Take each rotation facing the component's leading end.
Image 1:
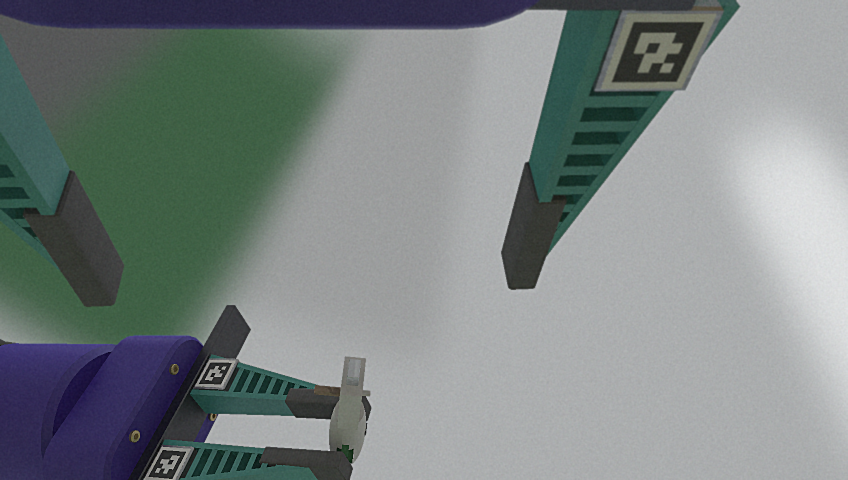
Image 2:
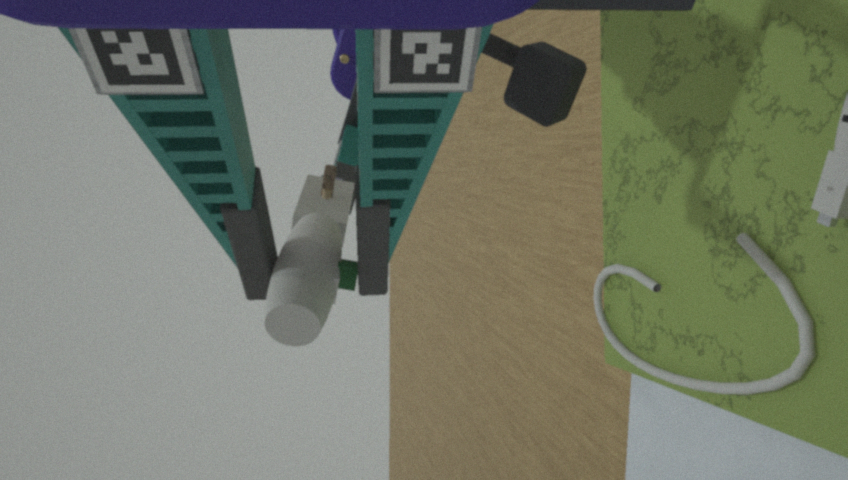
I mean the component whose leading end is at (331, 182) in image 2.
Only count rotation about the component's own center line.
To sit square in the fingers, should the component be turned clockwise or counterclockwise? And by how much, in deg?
11° clockwise

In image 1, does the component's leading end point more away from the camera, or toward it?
toward

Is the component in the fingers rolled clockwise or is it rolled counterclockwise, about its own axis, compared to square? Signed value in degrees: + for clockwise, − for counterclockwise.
-11
